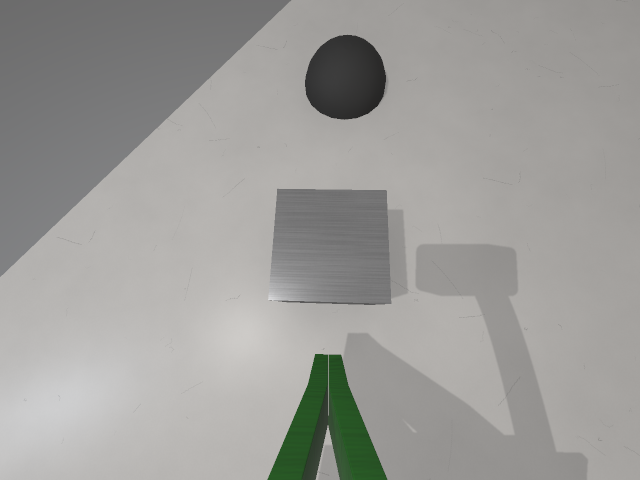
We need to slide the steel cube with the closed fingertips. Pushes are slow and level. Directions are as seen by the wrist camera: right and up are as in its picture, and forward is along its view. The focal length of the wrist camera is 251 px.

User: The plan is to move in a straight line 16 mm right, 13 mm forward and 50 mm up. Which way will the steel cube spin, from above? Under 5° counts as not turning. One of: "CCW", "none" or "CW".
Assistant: CCW

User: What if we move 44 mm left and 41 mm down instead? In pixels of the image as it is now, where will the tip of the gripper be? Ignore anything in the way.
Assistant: (234, 460)
